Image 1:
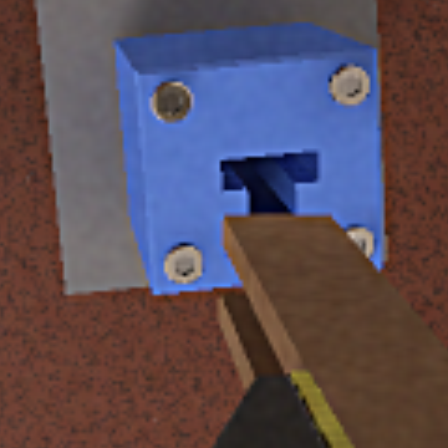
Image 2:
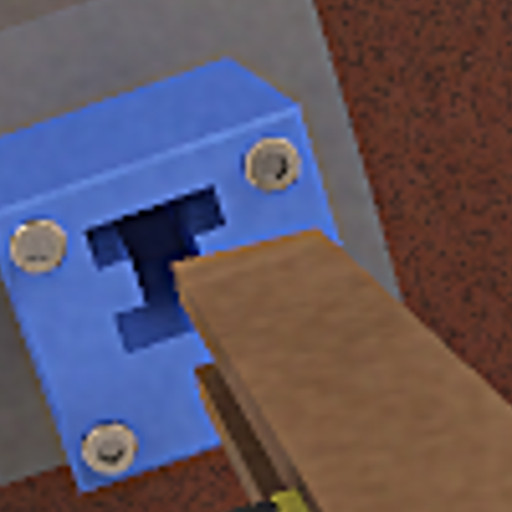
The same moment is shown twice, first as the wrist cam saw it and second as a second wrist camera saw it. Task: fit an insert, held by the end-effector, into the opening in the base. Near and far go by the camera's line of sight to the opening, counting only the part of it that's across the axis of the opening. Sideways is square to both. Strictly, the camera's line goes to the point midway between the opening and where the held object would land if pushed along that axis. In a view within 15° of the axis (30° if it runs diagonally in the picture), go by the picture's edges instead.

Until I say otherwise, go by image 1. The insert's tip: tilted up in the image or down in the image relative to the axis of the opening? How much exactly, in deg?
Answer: 0.5 deg up

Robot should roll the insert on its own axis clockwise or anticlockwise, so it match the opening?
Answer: anticlockwise

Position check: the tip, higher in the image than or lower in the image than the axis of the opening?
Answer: Lower

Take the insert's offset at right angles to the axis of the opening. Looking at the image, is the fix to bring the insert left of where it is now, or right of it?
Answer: The fix is to bring it right.

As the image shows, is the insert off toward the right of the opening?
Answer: No
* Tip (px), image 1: [273, 266]
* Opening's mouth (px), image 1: [272, 203]
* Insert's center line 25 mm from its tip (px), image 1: [311, 329]
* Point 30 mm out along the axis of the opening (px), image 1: [314, 255]
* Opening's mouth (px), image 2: [169, 270]
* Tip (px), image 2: [257, 313]
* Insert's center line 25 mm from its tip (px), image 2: [313, 389]
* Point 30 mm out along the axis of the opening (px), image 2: [208, 343]
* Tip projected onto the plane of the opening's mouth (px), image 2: [212, 246]
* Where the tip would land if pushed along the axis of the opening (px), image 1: [238, 213]

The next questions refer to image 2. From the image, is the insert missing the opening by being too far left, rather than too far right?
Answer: No

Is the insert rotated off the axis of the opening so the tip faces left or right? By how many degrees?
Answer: 0.9 deg left
